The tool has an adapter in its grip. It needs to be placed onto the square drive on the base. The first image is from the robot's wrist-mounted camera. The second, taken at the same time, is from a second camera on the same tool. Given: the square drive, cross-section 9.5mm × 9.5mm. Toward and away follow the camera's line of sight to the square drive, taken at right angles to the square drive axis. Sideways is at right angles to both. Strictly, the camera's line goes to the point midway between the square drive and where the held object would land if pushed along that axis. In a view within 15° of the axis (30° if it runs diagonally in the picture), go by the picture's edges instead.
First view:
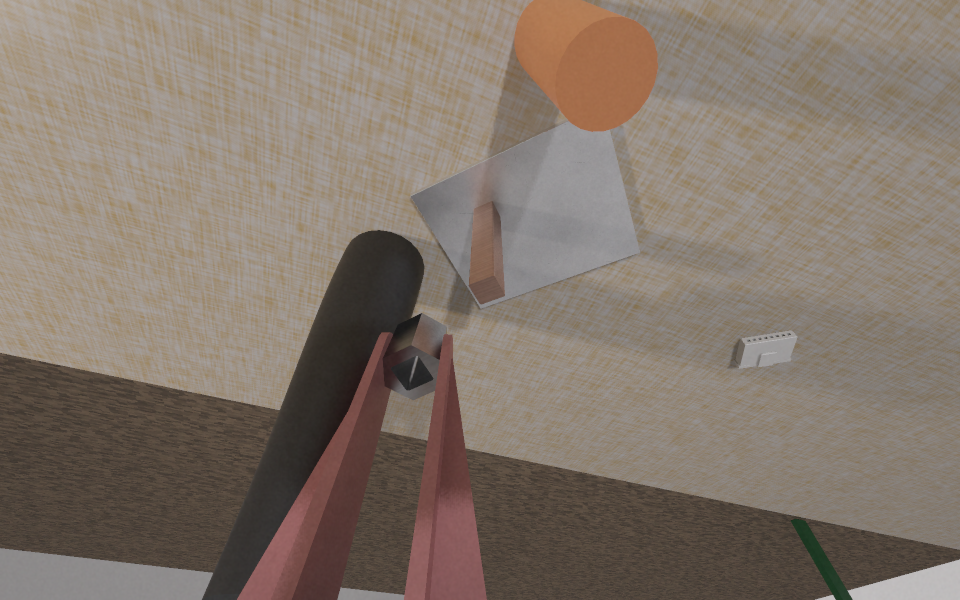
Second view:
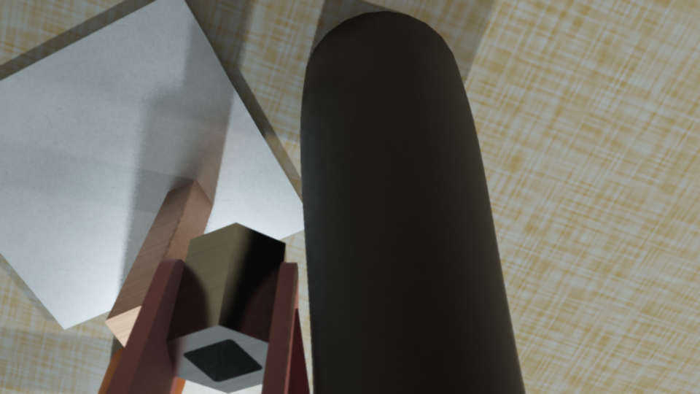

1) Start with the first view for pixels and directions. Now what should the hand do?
Tilt the adapter's tail end 16° further from the camera, pivoting on its leading end. Twist it 2° clockwise, as seen from its tail end. Move the adapter 20.5 mm to the right and 22.1 mm nearer to the camera. Then guide it straight on.
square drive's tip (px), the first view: [487, 290]
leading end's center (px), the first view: [422, 337]
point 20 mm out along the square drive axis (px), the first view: [486, 332]
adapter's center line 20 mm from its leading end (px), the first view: [413, 369]
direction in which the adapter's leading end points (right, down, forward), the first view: [0.00, -0.40, 0.92]
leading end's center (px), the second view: [240, 258]
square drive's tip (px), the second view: [136, 330]
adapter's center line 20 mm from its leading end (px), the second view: [225, 348]
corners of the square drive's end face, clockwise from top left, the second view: [103, 321], [143, 304], [168, 338], [130, 354]
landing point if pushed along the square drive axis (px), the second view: [242, 249]
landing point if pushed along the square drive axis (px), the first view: [423, 331]
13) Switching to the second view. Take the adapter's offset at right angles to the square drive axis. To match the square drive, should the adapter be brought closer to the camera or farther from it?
Farther
